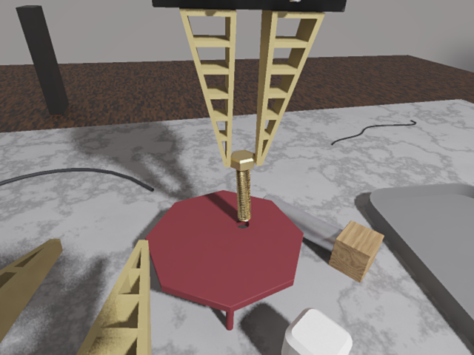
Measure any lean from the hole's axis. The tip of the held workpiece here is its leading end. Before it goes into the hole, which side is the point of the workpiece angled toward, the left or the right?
It's angled toward the right.
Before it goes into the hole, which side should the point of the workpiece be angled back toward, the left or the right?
It should be angled back toward the left.
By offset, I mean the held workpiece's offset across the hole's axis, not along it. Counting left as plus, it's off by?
-1.2 mm
